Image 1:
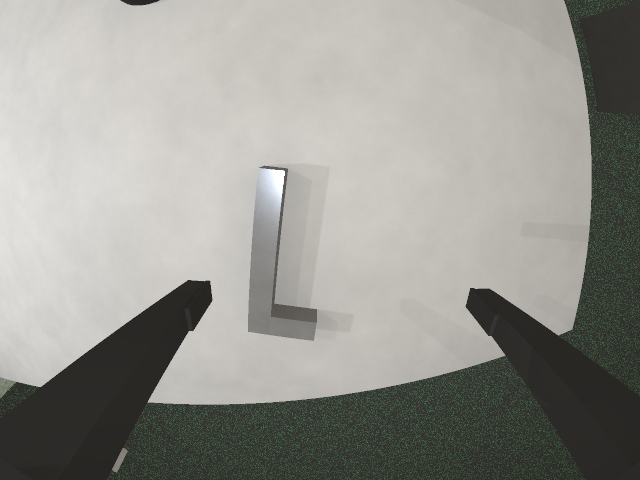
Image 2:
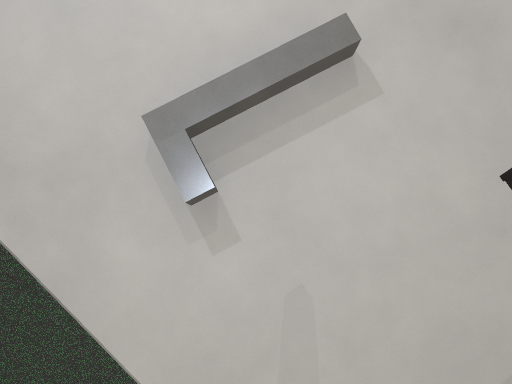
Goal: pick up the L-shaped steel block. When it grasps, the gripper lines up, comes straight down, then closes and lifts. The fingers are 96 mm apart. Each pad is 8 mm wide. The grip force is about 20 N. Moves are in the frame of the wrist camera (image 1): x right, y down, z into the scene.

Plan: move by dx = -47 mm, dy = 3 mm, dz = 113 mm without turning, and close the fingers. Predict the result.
It's held firmly, and lifts cleanly.
